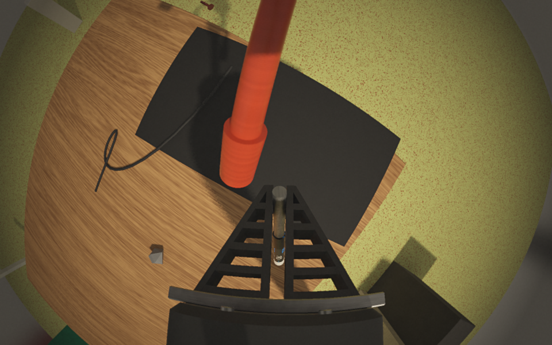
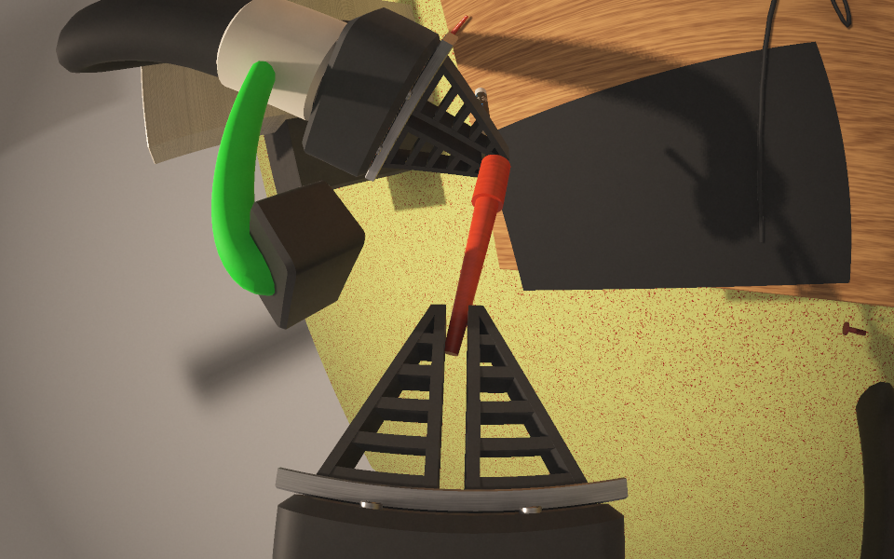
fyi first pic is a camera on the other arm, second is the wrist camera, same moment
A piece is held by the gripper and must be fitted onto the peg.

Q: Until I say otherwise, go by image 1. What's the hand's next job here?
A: Tilt the piece's back end 15 deg left and 7 deg farther from the camera, pivoting on its leading end. Shift the piece 16.8 mm right and 5.6 mm farther from the camera. Then push it straight on.
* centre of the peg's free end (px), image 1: (279, 191)
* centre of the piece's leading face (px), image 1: (236, 173)
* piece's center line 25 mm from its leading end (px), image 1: (247, 121)
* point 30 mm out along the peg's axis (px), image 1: (279, 141)
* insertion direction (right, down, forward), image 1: [0.01, 0.67, 0.74]
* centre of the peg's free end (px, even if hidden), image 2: (488, 168)
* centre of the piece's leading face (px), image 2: (496, 164)
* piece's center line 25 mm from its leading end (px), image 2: (485, 208)
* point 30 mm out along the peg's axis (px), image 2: (492, 207)
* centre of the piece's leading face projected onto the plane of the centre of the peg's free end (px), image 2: (492, 139)
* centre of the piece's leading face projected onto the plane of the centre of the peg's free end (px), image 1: (244, 205)
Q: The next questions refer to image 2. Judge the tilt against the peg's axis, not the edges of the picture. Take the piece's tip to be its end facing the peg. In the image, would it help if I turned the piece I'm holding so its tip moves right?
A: No
